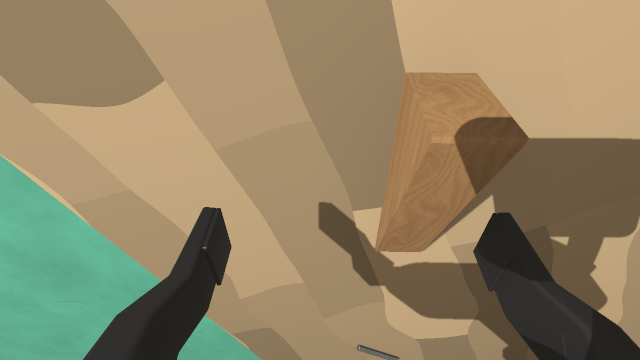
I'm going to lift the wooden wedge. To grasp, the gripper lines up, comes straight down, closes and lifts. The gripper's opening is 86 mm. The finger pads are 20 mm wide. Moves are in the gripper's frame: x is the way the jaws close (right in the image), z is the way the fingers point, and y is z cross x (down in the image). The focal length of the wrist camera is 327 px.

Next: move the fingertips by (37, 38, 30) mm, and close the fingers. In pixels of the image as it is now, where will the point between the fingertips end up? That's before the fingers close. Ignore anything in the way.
(422, 234)

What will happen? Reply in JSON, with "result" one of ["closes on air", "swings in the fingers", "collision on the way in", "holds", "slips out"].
{"result": "holds"}

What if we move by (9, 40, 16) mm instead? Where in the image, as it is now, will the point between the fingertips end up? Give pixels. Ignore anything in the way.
(364, 260)
